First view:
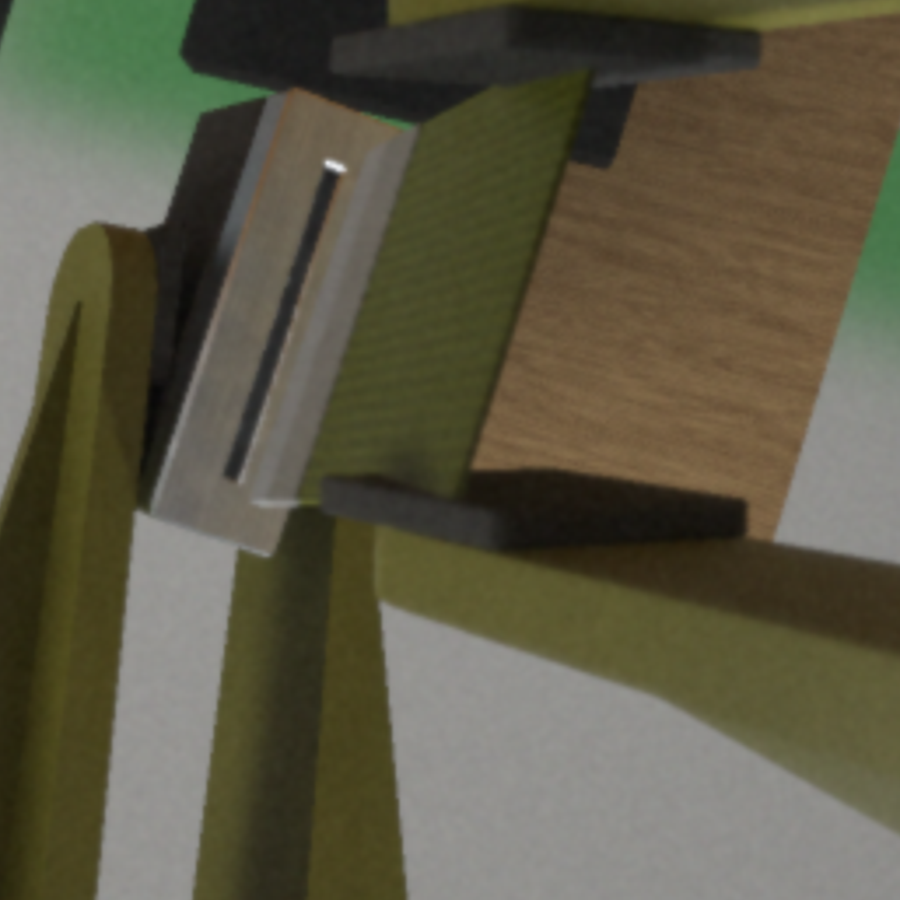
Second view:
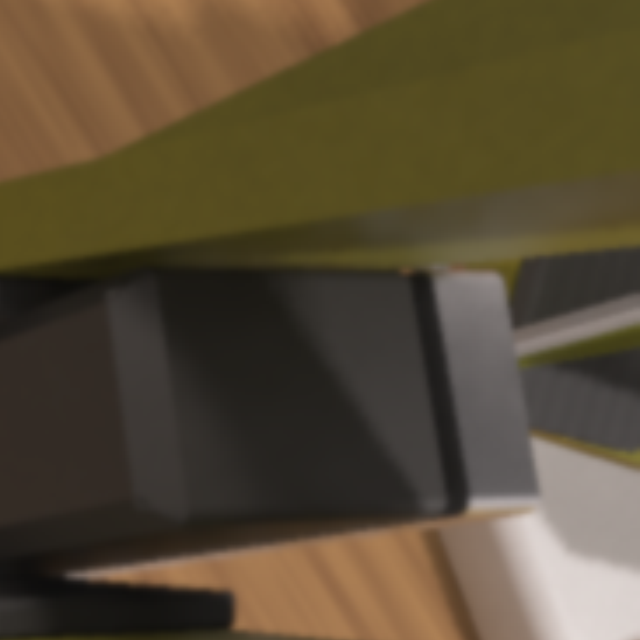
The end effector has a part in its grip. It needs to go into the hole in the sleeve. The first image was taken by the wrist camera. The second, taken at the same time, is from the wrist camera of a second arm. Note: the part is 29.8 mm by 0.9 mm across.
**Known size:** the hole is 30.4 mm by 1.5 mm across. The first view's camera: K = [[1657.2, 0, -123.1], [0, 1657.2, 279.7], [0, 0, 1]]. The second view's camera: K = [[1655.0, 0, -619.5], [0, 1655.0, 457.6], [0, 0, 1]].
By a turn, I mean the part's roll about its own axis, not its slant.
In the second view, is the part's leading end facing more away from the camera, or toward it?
Toward
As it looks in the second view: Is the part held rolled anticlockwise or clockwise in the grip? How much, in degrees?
Anticlockwise, 21 degrees
